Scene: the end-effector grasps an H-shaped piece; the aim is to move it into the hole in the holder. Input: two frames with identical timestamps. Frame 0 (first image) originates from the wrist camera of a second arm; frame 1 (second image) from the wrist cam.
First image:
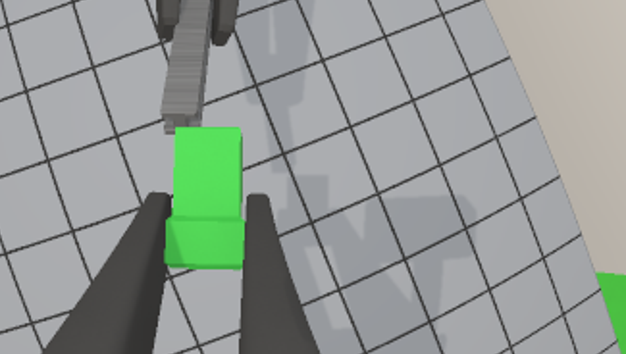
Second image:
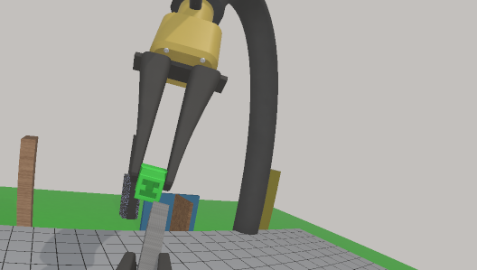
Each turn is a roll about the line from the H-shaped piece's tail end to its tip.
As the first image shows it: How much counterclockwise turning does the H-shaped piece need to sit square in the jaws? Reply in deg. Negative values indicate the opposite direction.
-15
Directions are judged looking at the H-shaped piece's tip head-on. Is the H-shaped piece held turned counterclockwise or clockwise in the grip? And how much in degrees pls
15° counterclockwise
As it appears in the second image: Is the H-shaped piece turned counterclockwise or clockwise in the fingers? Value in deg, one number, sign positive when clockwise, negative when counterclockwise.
+15
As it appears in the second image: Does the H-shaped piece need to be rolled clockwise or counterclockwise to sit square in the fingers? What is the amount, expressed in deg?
15° counterclockwise
